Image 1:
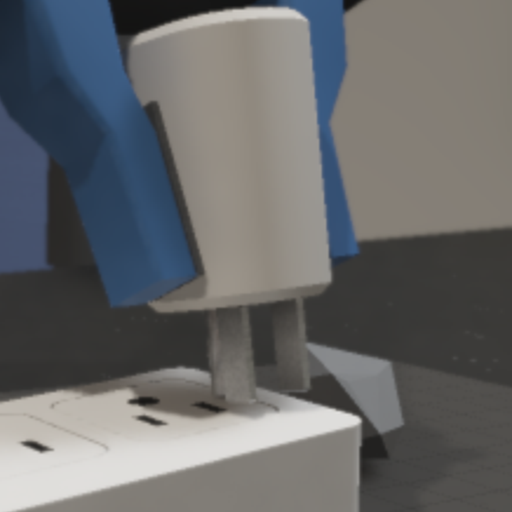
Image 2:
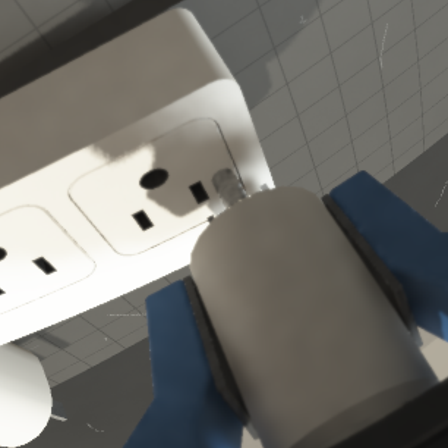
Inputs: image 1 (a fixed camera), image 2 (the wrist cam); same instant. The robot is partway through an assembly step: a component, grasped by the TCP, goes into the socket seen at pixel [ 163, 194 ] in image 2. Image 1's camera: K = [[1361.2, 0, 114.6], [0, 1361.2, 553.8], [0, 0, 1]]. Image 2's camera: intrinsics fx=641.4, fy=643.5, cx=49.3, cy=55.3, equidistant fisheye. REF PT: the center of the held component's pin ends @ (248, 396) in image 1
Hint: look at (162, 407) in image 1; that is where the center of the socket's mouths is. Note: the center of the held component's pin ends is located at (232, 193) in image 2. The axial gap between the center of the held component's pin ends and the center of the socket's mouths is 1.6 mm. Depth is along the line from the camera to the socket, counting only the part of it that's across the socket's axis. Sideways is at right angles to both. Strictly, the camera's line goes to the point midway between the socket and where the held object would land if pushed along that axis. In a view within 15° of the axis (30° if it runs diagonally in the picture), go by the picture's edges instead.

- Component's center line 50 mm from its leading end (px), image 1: (218, 99)
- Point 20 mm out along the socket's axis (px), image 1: (160, 294)
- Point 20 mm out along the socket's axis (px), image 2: (198, 277)
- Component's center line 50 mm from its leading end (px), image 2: (339, 393)
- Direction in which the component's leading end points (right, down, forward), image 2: [-0.14, -0.46, 0.88]
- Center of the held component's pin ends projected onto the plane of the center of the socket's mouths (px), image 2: (229, 188)
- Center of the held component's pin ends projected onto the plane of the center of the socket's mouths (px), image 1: (248, 405)
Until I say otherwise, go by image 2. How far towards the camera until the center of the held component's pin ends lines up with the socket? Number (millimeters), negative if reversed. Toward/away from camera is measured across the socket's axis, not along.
8.3
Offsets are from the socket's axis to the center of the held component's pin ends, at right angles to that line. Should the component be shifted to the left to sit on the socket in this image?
Yes
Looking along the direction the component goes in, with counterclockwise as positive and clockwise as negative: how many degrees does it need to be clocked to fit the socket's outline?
-4°
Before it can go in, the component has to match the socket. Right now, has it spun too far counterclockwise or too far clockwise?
counterclockwise
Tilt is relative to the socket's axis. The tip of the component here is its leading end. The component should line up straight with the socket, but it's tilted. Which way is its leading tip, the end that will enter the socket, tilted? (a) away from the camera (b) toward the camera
a
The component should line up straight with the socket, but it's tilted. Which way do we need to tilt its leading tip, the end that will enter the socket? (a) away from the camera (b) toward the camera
b
